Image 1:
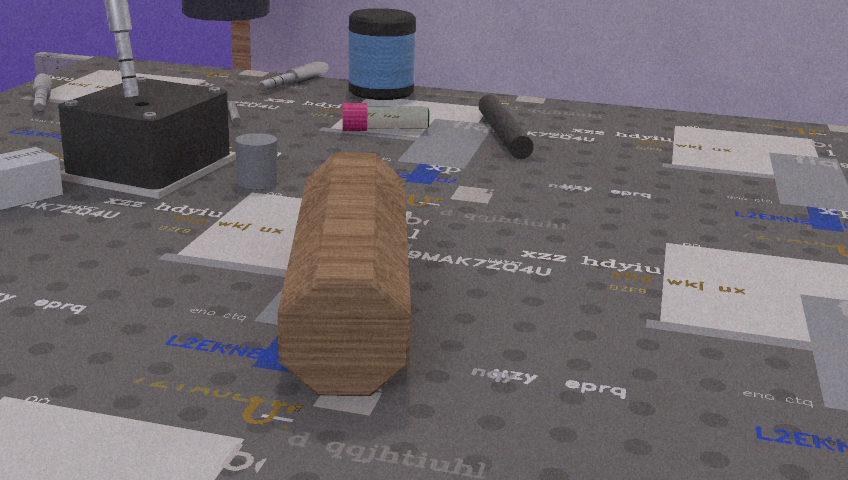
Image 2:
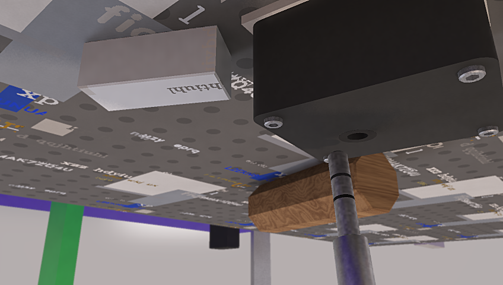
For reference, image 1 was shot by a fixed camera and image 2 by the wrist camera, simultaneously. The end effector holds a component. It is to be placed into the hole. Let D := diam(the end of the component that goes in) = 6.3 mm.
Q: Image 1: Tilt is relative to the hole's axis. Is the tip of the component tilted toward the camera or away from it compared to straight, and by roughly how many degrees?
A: Toward the camera, 15°
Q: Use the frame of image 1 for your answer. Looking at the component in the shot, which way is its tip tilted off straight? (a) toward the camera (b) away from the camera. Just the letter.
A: a
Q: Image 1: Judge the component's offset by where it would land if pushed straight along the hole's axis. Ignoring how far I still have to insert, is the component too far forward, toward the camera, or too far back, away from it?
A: It's too far forward.
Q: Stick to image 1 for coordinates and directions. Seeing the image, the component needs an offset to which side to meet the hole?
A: The right
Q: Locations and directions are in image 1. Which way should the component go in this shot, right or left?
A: It should go right.
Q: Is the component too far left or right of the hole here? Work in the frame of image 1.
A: left
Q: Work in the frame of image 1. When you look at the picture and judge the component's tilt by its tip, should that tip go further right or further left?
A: The tip should go further left.
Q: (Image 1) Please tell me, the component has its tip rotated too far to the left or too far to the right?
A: Too far to the right.
